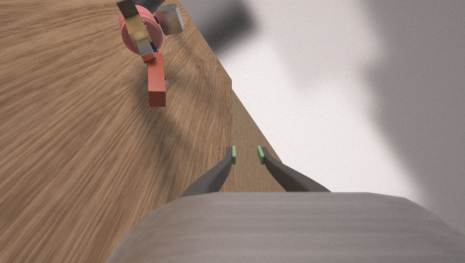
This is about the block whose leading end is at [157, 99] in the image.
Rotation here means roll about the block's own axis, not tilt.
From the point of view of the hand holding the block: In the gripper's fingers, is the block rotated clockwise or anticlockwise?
Anticlockwise
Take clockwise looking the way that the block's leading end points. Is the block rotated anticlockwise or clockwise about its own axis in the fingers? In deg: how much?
Anticlockwise, 23°
